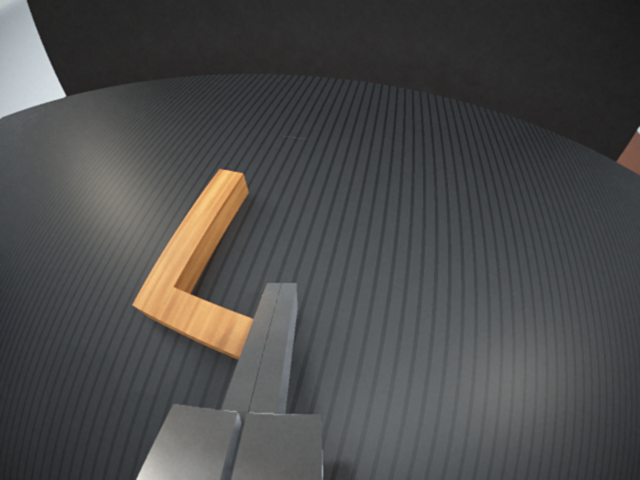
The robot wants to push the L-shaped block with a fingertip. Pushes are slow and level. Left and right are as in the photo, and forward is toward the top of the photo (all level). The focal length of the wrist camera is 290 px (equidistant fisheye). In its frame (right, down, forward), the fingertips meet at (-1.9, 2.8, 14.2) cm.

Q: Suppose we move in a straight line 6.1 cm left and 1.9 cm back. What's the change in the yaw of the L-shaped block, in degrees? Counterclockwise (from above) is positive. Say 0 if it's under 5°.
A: -44

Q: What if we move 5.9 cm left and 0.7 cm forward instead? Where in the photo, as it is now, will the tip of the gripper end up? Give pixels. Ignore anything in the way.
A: (179, 279)
